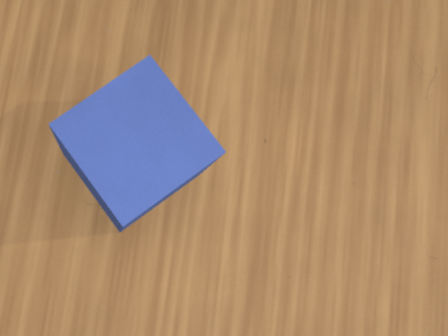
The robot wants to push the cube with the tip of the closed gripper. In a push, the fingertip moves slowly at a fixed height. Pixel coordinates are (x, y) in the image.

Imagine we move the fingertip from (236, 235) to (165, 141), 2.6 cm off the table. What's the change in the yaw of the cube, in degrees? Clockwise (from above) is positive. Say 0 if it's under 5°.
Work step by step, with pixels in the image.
In the image, it goes mostly up.
The center of mass is at (133, 152).
The push's line passes right of the center of mass.
Pushing up, right of the center of mass, turns it counterclockwise.
Answer: -32
